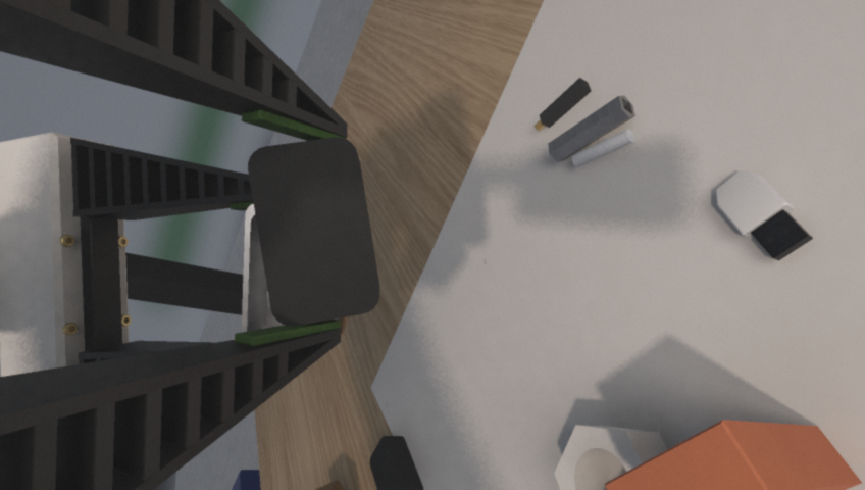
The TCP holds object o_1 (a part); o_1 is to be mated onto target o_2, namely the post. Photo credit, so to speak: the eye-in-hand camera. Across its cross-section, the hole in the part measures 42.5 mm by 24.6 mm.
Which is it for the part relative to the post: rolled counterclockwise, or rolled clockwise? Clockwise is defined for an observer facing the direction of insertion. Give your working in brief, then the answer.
Across its leading end, its midline runs from [308, 152] to [334, 311]
Matched to the post, that would run from [324, 152] to [319, 313]
So it's rolled about 11° counterclockwise
=> Counterclockwise
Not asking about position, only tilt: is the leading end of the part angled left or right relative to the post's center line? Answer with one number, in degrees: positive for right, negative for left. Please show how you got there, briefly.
Leading end at [321, 232]
10 mm back along its center line: [317, 231]
If it were straight, that would be at [317, 231]
The difference has a component of 0.2 px left
At about 3.96 px/mm, that's 0.2 / 3.96 = 0.1 mm
Its tail end leans asin(0.1 / 10) = 1° that way, so its leading end points right
=> 1
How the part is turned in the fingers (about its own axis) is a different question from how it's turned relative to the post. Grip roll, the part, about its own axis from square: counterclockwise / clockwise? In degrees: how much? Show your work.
Across its leading end, its midline runs from [308, 152] to [334, 311]
Square in the fingers, that would run from [324, 152] to [319, 313]
So it's rolled about 11° counterclockwise
=> Counterclockwise, 11°
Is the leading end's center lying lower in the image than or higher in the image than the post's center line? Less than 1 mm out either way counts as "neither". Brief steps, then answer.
Leading end at [321, 232], post at [288, 279]
Gap along the axis ≈ 0.2 mm
Pushed straight on, it lands at [322, 232]
Its miss has a component of 46.9 px up in the image
Scale that way ≈ 3.59 px/mm
Offset = 46.9 / 3.59 = 13.1 mm
=> Higher
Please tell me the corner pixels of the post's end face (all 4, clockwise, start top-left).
[245, 202], [334, 205], [329, 355], [240, 354]
